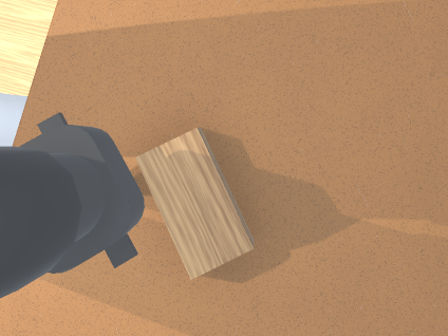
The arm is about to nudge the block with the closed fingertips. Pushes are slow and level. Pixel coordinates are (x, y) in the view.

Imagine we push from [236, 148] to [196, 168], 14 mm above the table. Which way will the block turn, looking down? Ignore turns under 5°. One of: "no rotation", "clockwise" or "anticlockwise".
anticlockwise
